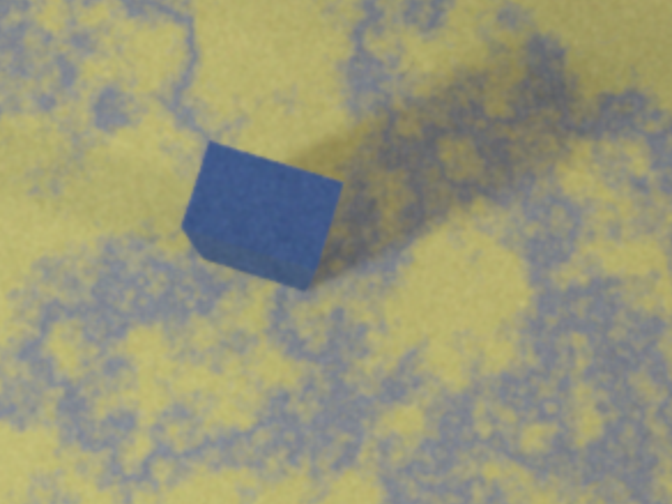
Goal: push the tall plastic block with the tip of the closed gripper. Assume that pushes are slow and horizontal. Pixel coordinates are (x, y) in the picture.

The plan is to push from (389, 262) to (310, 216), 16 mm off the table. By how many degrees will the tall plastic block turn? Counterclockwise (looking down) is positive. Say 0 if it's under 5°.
37
